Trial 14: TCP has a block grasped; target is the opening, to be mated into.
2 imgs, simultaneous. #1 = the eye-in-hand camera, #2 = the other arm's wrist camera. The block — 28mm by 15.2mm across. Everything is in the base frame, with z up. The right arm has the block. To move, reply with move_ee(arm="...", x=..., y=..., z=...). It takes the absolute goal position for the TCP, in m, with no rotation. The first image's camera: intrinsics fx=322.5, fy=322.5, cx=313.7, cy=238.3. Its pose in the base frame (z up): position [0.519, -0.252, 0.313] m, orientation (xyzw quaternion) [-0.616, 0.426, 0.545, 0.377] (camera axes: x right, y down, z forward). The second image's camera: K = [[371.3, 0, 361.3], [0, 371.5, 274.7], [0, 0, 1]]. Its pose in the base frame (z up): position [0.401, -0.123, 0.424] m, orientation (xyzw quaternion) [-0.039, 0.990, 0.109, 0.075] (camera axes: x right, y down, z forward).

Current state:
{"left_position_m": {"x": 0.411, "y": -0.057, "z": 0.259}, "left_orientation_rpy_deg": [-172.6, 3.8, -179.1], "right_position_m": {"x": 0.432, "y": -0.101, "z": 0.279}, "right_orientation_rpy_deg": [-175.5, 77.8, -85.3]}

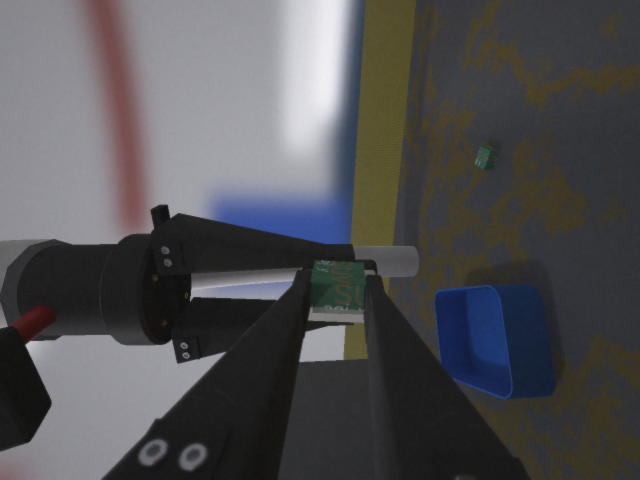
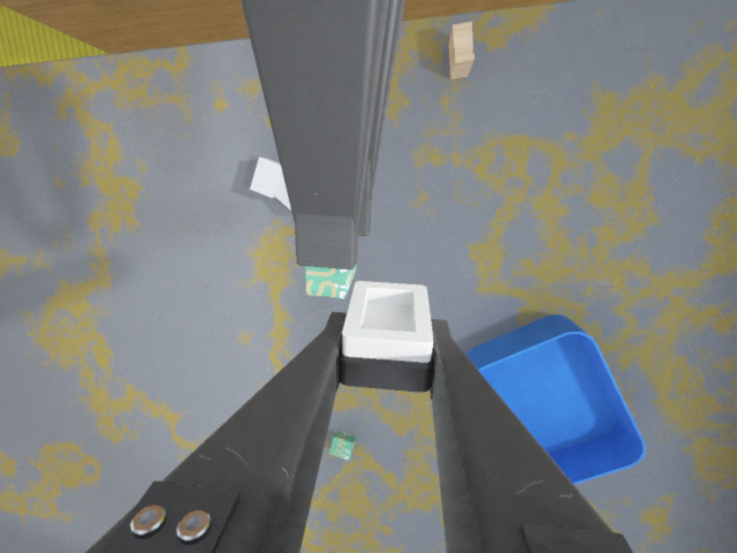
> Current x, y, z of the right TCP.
{"x": 0.432, "y": -0.101, "z": 0.279}

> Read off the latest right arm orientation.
[-175.5, 77.8, -85.3]

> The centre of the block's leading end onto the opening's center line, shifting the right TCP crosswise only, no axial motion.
move_ee(arm="right", x=0.408, y=-0.101, z=0.278)
